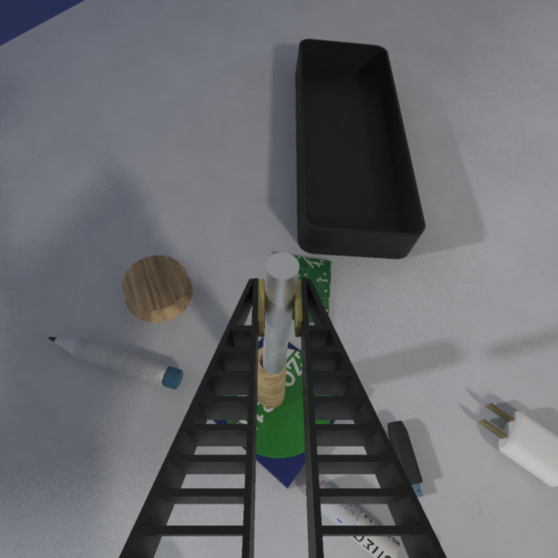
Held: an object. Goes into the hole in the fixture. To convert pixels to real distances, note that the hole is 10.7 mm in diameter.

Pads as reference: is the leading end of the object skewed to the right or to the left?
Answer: Left

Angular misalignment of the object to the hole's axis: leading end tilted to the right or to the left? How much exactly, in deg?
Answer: Left, 2.0°

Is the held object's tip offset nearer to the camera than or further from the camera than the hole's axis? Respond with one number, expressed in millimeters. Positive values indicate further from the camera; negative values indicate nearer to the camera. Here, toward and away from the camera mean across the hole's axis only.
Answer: -6.7

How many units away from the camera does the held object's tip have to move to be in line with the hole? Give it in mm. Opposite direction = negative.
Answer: 6.7
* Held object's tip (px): [273, 363]
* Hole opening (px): [270, 360]
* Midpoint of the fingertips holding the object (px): [279, 288]
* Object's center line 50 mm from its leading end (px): [278, 313]
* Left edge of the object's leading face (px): [263, 363]
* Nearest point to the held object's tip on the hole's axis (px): [269, 351]
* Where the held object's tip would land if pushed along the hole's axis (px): [273, 373]
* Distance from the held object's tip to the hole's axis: 7.0 mm
